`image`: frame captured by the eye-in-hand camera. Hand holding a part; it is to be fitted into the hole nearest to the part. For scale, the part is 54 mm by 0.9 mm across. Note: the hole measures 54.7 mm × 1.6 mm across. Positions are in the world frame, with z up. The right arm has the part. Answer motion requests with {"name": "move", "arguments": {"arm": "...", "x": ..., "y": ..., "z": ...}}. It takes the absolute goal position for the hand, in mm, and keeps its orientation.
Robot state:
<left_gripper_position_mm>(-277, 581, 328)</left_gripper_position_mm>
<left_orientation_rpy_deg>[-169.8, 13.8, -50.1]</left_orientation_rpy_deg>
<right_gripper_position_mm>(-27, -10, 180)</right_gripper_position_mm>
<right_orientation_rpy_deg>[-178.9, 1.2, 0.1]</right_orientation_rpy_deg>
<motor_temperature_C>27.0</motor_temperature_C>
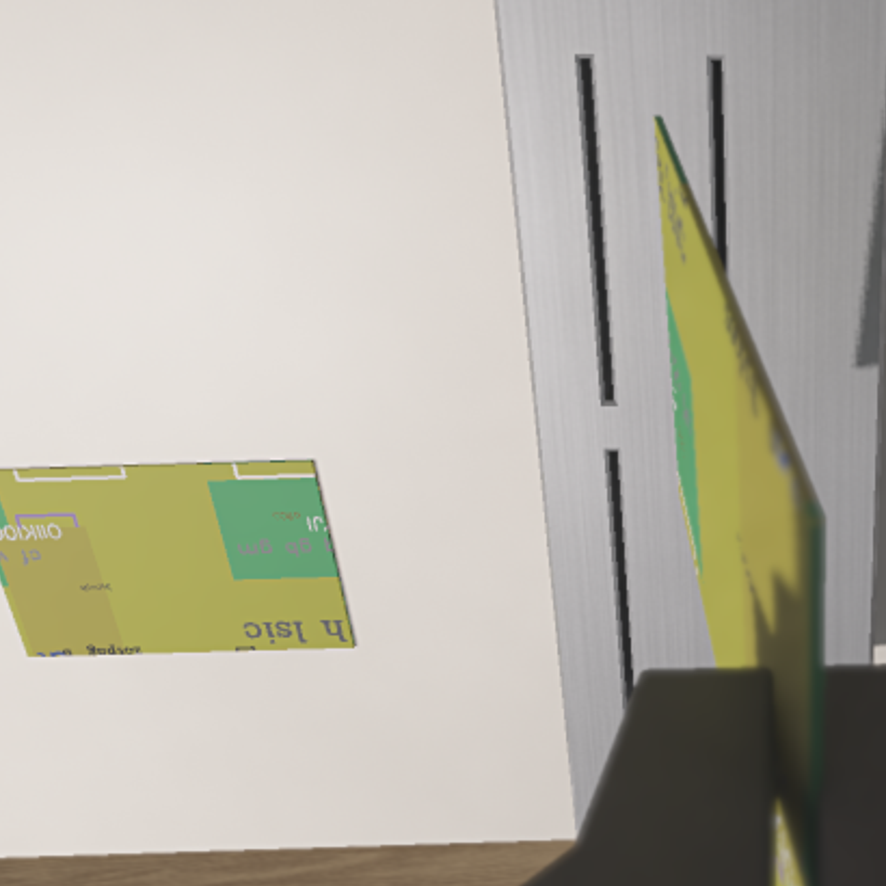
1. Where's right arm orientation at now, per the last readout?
[-178.9, 1.2, 0.1]

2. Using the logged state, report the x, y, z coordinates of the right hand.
(-27, -10, 180)
